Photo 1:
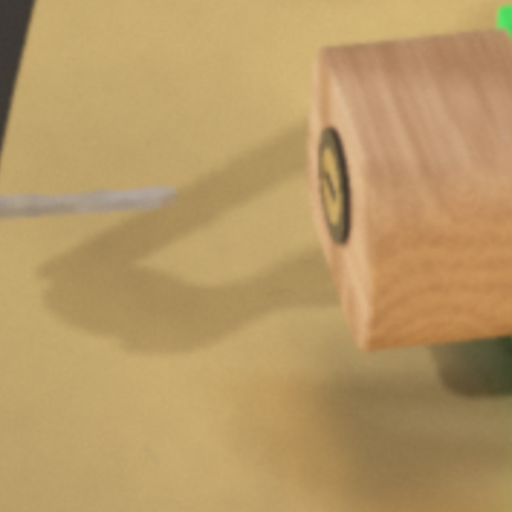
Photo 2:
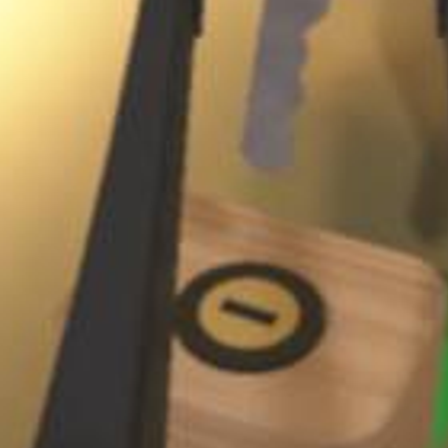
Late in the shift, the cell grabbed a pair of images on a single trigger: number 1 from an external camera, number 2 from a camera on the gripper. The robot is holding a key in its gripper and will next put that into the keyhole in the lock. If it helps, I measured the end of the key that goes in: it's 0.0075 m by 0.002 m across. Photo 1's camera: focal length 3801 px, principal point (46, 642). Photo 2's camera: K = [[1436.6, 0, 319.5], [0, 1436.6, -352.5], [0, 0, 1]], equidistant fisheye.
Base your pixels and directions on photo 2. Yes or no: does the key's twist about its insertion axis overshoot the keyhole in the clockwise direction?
No
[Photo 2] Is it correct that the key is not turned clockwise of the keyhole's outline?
Yes
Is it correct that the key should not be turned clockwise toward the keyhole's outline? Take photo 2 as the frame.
No
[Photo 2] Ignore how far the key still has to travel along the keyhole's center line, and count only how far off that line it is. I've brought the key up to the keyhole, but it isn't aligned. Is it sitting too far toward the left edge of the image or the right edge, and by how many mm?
The right edge, 2.4 mm
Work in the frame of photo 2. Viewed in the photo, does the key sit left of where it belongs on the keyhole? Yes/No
No
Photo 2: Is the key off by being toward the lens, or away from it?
Toward the lens, 0.8 mm.
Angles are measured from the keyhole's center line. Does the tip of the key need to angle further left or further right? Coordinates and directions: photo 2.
Further right
